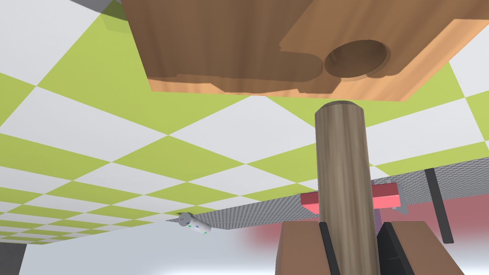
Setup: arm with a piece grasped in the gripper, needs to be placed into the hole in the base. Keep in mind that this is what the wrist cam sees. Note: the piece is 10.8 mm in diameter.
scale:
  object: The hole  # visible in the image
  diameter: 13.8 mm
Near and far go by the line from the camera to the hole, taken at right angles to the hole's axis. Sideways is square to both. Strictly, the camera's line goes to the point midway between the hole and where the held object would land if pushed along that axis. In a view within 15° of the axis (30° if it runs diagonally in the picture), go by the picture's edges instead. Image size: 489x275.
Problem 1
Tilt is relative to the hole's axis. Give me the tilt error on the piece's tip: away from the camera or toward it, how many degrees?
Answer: Toward the camera, 5°
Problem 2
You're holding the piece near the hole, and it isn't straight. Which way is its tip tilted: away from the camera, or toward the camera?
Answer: toward
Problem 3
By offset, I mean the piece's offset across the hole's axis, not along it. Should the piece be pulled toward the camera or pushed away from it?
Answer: pulled
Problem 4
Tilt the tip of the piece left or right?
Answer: Left
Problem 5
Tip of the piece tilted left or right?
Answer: Right
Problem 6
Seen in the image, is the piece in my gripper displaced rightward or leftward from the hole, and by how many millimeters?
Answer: Leftward, 5 mm
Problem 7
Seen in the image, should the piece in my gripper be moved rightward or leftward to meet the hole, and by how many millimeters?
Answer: Rightward, 5 mm
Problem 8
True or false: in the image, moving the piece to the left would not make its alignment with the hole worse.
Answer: False
